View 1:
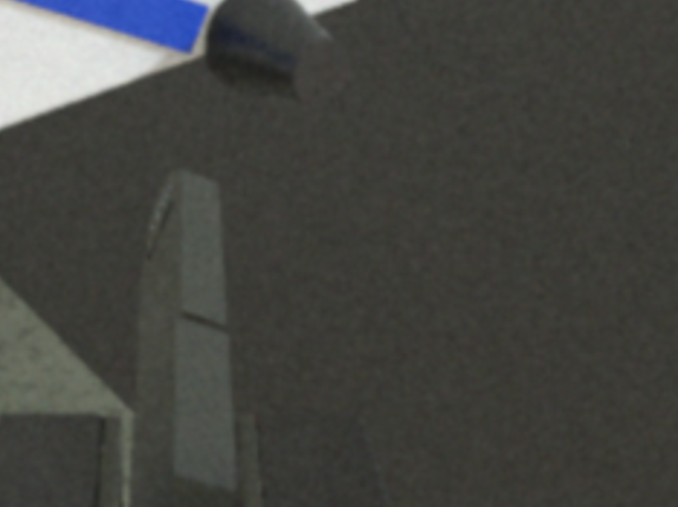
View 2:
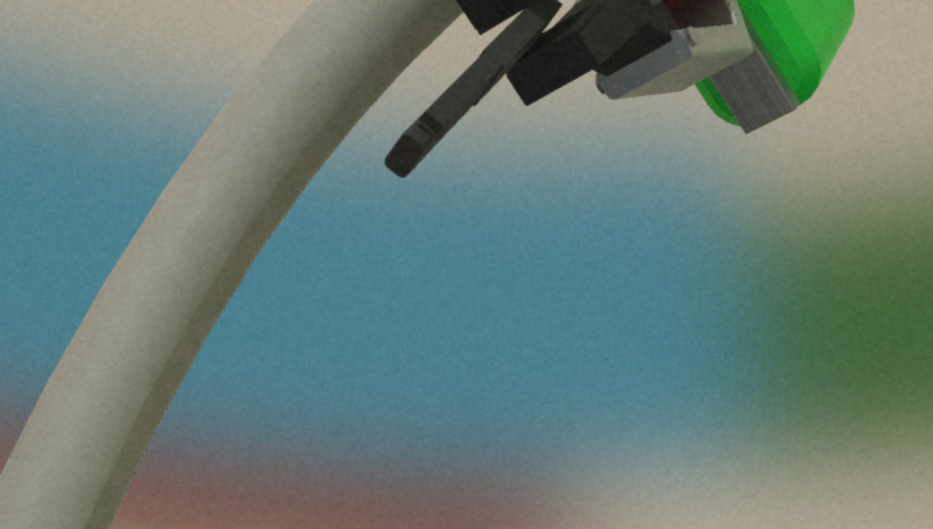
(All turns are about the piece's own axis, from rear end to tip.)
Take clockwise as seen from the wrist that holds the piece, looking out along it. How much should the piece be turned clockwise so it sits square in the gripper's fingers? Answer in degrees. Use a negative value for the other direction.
-20.7
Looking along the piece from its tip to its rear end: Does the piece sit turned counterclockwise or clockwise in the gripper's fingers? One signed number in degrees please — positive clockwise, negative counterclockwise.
-20.7
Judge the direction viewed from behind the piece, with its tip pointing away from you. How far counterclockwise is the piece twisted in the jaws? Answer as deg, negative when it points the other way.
-20.7
